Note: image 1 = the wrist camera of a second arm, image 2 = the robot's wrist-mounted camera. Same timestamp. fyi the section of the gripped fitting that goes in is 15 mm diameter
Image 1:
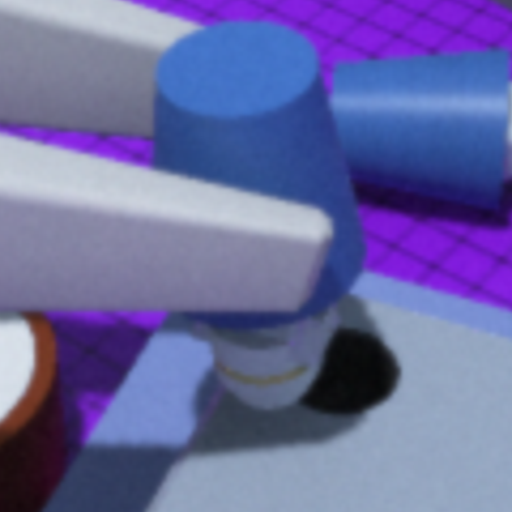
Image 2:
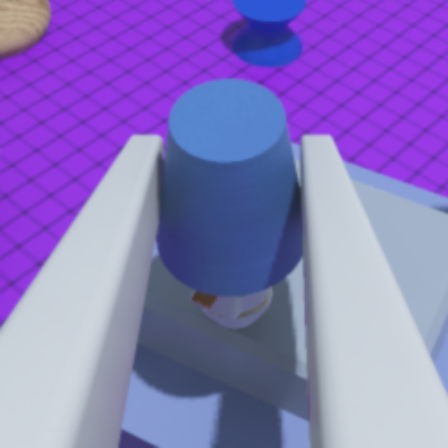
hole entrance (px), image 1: (340, 370)
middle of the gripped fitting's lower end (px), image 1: (270, 380)
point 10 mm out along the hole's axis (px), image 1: (342, 320)
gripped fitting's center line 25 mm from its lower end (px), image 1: (256, 245)
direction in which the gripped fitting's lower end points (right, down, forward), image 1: [0.07, 0.78, 0.62]
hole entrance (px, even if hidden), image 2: (228, 269)
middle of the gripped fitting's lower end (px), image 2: (235, 305)
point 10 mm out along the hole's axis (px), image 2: (228, 237)
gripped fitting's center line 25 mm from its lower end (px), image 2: (232, 227)
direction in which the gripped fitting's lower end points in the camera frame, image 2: [0.00, 0.77, 0.63]
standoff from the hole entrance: 0.6 mm
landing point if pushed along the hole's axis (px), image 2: (235, 307)
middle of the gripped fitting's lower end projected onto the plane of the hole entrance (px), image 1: (270, 383)
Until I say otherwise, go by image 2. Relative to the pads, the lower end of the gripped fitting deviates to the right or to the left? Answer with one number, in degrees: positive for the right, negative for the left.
0.0
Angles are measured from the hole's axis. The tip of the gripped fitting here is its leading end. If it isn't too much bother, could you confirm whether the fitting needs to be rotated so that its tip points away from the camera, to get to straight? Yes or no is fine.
No
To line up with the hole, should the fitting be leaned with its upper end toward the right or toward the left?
Its upper end should be leaned toward the right.
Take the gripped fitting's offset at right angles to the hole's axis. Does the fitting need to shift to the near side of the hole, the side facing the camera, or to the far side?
far
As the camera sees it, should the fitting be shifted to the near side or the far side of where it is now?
the far side
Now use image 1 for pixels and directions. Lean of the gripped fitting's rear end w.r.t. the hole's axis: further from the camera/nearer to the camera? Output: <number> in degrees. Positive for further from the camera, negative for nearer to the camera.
1.8
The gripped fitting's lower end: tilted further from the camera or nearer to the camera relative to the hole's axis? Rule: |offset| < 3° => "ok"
ok
